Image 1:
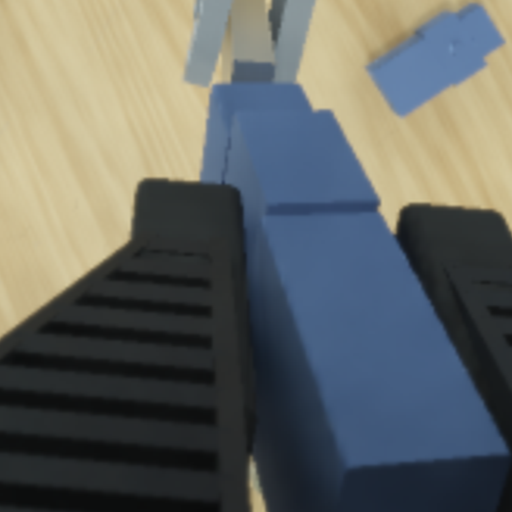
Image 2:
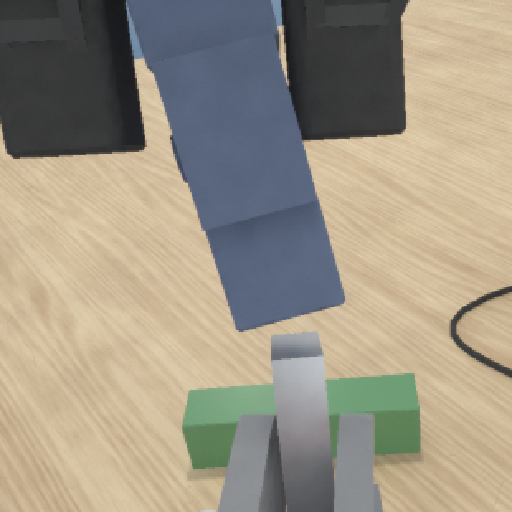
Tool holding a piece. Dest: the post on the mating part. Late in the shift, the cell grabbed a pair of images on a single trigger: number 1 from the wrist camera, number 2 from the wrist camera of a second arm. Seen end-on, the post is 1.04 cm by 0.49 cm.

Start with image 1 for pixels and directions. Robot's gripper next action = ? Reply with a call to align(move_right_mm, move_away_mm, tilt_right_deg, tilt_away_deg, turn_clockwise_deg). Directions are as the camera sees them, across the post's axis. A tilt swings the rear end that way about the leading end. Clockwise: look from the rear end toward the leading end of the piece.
align(0.6, -3.2, -10, -4, 0)
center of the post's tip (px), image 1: [249, 101]
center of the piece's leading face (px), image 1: [248, 142]
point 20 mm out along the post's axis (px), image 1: [260, 213]
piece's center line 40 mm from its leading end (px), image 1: [375, 487]
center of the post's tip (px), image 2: [295, 344]
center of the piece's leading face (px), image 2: [291, 305]
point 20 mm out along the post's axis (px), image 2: [274, 130]
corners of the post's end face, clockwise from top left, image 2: [270, 335], [317, 331], [323, 355], [270, 360]
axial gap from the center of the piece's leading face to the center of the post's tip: 3 mm
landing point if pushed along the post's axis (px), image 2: [294, 337]
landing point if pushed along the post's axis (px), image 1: [246, 125]
